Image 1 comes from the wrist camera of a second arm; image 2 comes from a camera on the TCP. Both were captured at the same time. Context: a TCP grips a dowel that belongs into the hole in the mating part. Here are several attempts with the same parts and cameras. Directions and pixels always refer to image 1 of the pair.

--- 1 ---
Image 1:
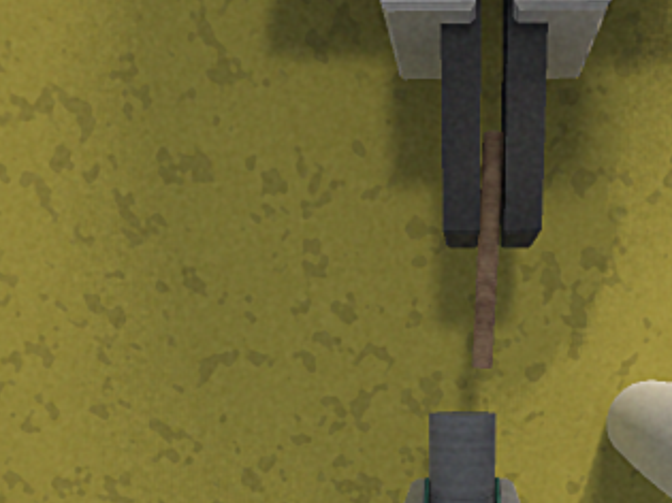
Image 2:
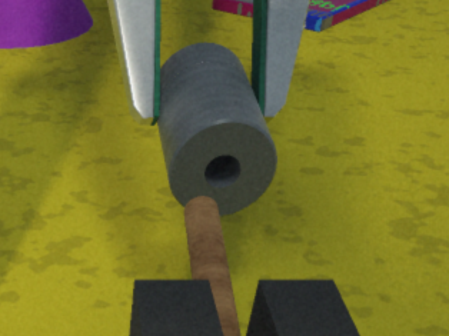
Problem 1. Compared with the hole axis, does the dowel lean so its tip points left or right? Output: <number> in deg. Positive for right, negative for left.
-3
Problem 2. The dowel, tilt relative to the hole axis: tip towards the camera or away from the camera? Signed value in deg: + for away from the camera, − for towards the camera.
-1

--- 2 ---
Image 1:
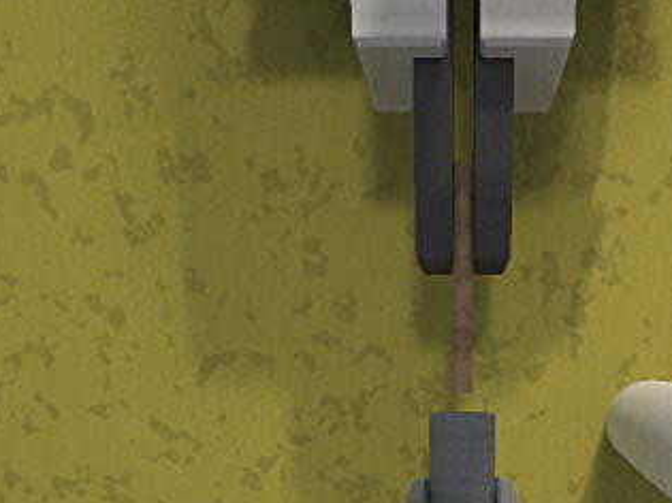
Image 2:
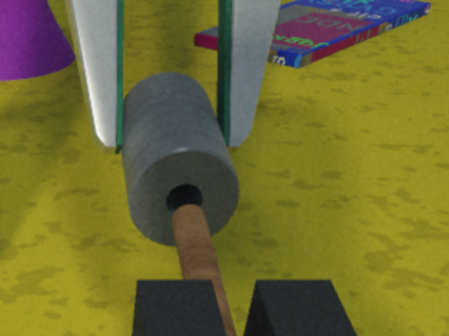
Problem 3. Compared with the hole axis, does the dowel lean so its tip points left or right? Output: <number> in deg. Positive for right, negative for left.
0
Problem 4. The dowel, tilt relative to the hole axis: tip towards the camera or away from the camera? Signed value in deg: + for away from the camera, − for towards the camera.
0

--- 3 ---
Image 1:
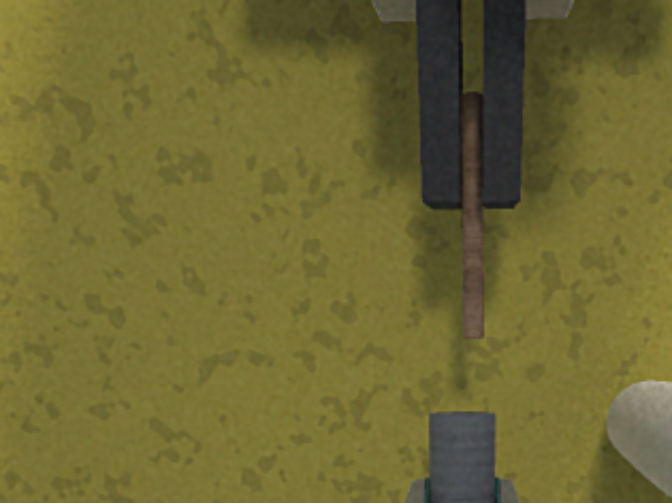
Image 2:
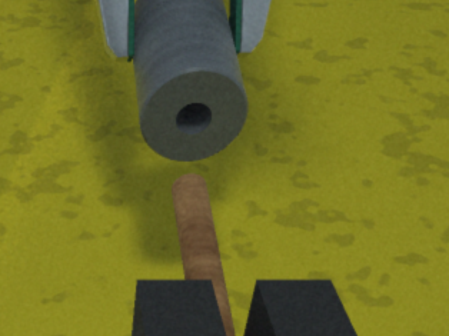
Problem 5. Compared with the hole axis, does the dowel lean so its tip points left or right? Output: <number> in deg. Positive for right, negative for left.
1
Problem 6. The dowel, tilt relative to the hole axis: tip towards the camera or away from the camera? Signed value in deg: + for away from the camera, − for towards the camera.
0
